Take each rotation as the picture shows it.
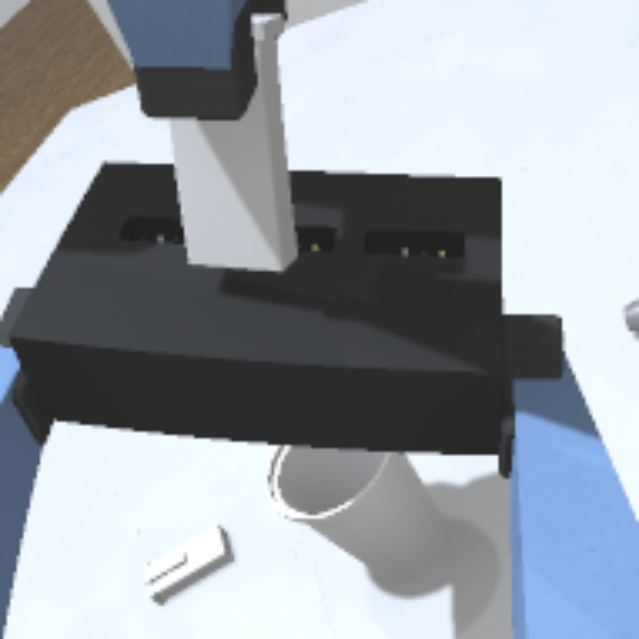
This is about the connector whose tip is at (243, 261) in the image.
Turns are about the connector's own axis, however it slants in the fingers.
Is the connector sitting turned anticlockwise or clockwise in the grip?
Clockwise
